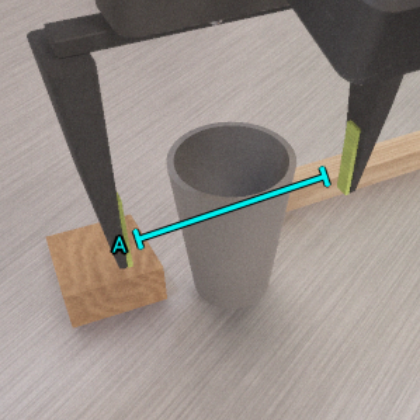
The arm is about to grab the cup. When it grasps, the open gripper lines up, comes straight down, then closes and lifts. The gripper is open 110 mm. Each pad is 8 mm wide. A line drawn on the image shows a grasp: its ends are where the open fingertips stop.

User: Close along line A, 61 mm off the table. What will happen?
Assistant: It's held firmly, and lifts cleanly.
